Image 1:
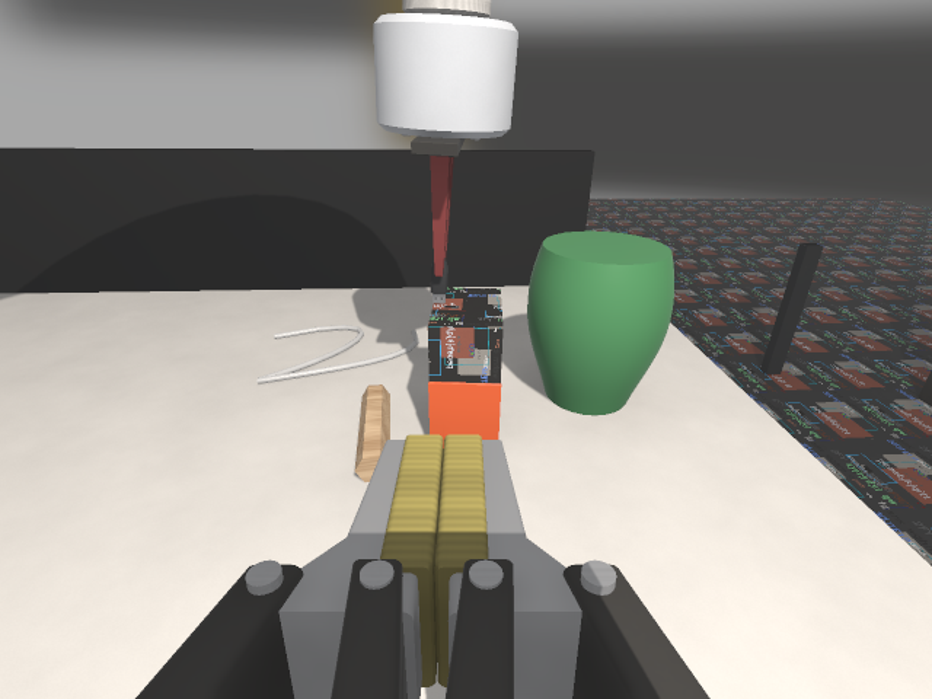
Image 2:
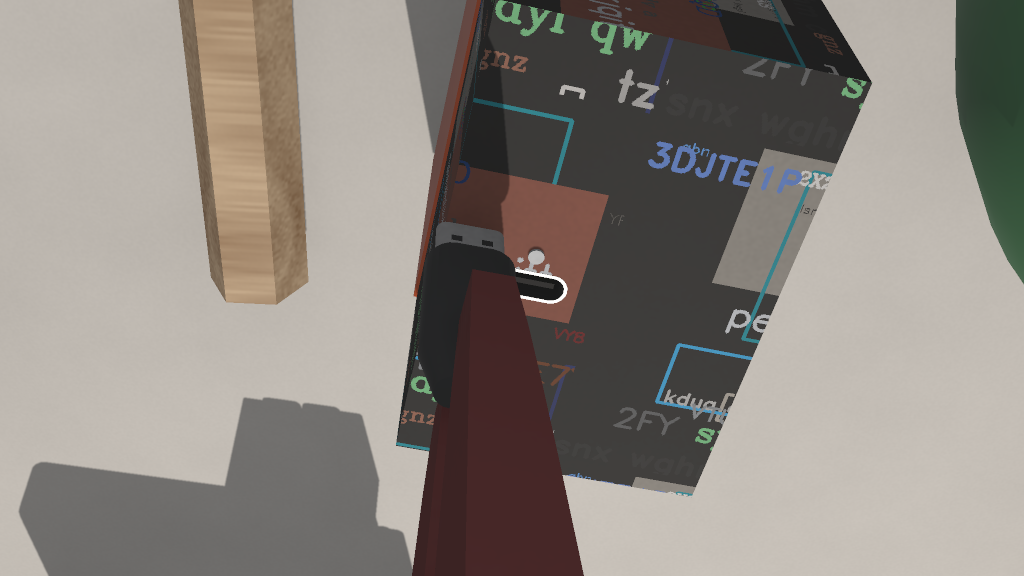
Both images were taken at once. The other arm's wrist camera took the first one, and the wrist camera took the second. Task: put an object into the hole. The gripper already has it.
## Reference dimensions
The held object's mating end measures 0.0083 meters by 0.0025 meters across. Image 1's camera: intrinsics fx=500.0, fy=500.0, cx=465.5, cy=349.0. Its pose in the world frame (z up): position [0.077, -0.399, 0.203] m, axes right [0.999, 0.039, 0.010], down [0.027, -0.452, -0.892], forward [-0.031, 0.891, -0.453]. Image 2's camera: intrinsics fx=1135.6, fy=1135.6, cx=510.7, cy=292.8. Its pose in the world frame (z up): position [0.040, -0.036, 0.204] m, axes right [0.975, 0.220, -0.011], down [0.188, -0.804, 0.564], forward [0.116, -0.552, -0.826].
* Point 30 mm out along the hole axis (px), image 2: [528, 448]
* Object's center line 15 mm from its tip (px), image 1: [439, 280]
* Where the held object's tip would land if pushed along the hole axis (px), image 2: [470, 232]
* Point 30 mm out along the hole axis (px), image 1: [451, 259]
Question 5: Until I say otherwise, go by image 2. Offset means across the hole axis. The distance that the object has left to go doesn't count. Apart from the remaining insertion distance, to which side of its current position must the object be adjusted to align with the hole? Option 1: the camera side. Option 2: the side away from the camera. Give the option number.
2
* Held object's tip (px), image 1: [438, 302]
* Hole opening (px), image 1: [451, 307]
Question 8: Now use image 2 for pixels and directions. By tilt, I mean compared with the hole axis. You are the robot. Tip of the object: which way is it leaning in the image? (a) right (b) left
b
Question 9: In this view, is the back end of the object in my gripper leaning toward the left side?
No
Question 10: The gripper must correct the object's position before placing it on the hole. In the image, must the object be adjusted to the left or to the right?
To the right
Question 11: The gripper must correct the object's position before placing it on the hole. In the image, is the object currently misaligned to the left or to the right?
To the left
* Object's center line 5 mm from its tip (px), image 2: [469, 257]
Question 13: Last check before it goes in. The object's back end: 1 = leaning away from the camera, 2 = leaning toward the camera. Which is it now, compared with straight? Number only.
1
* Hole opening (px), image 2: [528, 285]
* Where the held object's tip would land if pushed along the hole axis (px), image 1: [438, 303]
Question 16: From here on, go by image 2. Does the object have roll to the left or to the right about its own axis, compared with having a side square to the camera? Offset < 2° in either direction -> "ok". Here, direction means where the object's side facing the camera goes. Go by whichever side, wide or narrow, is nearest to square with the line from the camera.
Right
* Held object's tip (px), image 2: [470, 233]
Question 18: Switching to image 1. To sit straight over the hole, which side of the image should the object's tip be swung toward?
Right
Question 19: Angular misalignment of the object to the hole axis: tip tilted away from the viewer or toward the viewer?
Away
